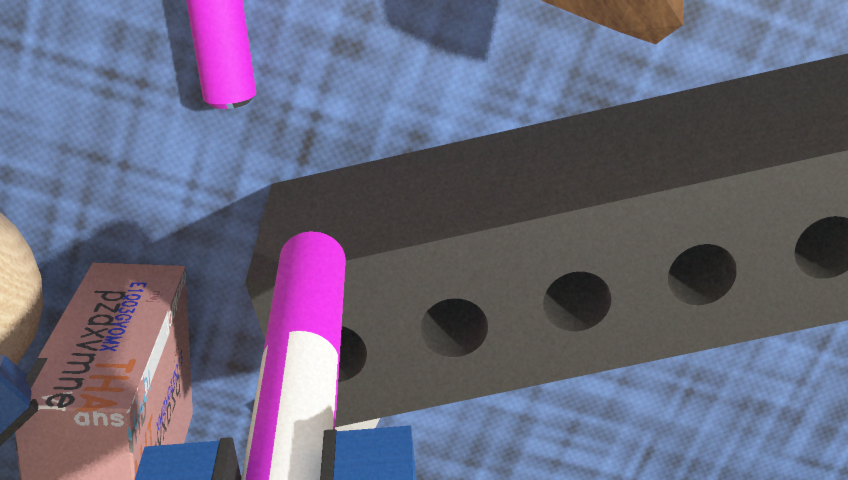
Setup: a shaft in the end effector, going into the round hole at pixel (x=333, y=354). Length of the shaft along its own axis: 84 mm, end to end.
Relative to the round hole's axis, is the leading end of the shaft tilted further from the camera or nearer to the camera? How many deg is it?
nearer, 4.0 degrees
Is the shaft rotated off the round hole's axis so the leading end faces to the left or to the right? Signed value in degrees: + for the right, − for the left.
-0.6
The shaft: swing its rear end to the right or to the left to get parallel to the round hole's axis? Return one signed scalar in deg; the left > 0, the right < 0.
0.6
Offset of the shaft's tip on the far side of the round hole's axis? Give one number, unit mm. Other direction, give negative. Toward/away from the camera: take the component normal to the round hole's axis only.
-31
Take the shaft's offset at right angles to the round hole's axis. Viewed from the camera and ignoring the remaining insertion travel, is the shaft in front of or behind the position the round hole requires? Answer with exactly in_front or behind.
in_front
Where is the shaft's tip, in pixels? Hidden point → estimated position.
(313, 255)
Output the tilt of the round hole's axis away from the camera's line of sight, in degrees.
32.2 degrees
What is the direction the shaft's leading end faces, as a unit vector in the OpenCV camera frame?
[-0.04, -0.49, 0.87]
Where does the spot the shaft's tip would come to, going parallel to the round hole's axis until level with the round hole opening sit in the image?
(316, 234)
